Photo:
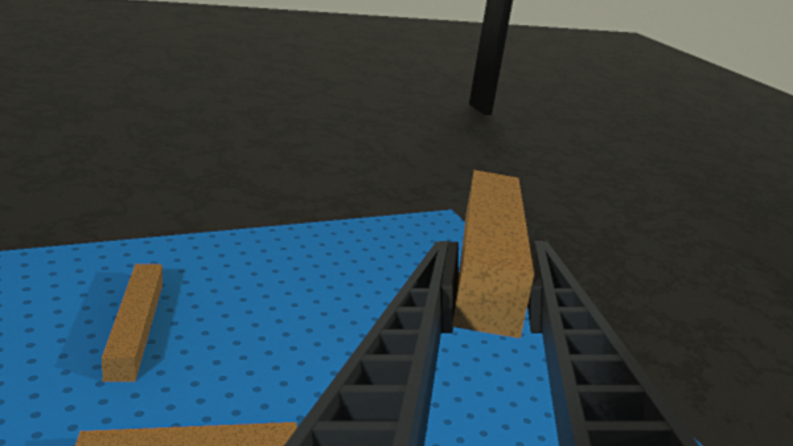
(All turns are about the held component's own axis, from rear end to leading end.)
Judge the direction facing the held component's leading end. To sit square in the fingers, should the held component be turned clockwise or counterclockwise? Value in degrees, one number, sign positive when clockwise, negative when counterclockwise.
10
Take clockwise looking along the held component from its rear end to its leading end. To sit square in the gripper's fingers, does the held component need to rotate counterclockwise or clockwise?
Counterclockwise
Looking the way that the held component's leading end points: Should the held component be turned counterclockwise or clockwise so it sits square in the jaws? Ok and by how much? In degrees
Counterclockwise, 10°
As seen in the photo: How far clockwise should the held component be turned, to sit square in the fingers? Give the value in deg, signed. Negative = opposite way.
-10
